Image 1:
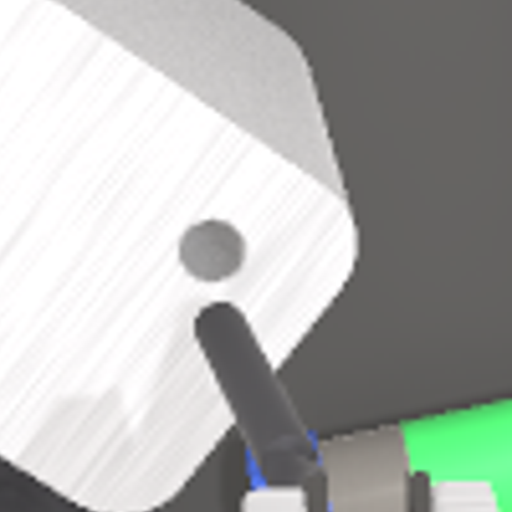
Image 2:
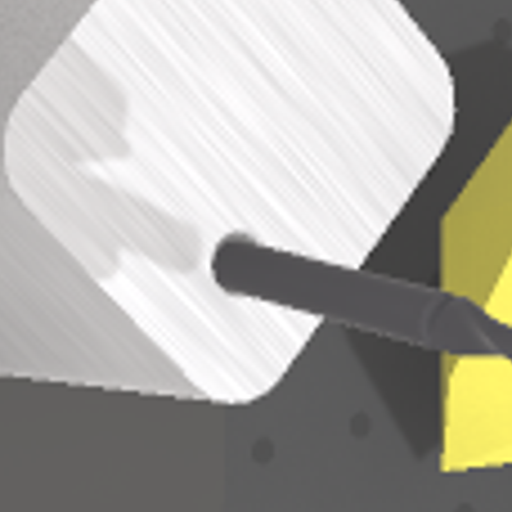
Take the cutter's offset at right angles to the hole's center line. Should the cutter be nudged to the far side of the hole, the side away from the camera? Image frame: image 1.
No

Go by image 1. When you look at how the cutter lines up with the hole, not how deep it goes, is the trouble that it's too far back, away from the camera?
Yes

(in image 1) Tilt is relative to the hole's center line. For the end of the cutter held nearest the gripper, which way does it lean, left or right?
right

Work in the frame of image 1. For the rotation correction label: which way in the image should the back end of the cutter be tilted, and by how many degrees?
Left, 8°

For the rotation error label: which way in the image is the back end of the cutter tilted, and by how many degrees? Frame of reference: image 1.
Right, 8°
